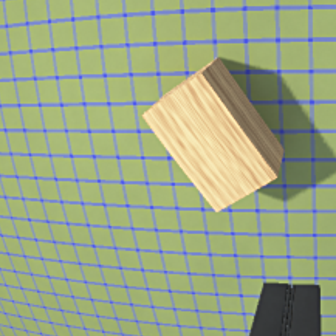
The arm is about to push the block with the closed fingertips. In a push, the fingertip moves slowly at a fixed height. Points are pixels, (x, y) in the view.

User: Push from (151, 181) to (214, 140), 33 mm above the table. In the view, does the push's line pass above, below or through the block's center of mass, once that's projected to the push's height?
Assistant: Through it

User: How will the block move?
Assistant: It slides along with almost no turn.
